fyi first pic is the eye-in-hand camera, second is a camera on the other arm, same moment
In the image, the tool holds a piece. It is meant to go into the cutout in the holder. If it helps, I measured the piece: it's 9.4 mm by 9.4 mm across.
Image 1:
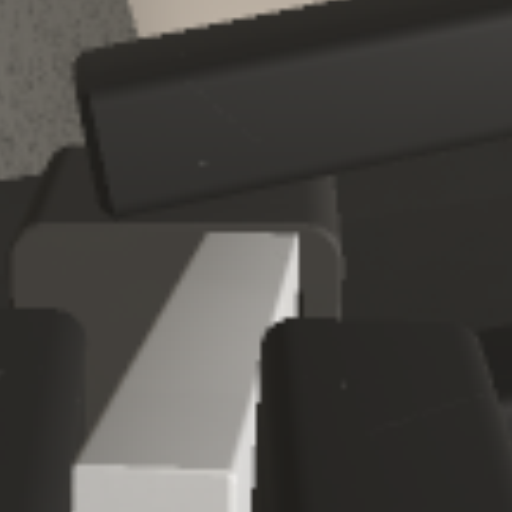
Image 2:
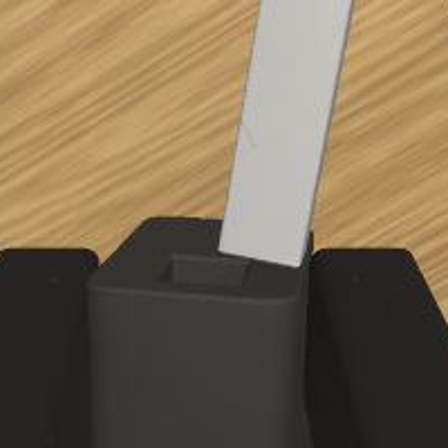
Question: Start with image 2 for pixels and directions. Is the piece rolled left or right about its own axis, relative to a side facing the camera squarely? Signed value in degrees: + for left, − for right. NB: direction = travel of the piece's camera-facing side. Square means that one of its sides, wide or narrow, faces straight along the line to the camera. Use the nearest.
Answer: 5.0
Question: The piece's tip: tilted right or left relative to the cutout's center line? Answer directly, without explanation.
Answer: left
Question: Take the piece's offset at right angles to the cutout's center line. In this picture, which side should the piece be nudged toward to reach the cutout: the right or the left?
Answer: It should be nudged toward the left.
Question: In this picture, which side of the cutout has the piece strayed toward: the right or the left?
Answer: It has strayed toward the right.
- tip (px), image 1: [250, 279]
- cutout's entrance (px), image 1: [249, 335]
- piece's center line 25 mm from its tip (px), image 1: [232, 329]
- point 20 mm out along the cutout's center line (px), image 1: [246, 406]
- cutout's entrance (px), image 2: [204, 269]
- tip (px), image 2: [263, 251]
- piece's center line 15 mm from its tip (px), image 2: [286, 122]
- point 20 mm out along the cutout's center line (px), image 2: [207, 98]
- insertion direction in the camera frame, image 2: [-0.02, 0.95, 0.32]
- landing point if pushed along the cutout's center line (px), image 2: [262, 274]
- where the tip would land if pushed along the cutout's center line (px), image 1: [251, 270]
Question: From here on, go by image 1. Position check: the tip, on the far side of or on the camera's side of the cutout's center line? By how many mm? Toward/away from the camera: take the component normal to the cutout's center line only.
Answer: 7 mm to the camera's side
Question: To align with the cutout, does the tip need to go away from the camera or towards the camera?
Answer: away
